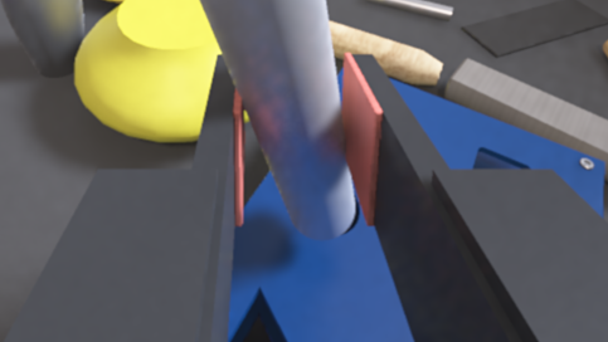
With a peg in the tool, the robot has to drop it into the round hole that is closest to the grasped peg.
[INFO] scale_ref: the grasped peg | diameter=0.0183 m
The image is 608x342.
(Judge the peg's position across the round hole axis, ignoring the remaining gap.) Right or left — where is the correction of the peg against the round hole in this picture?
Right

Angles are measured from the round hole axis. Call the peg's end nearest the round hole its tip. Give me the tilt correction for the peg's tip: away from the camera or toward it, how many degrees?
Toward the camera, 14°

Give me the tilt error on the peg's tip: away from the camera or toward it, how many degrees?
Away from the camera, 14°

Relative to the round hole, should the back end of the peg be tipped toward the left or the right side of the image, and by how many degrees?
Toward the right side, 9 degrees

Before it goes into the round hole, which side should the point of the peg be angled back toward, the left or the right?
It should be angled back toward the left.

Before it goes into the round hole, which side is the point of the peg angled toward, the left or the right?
It's angled toward the right.

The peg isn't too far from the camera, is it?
No, it isn't.

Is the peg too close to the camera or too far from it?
Too close

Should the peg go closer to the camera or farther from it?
Farther
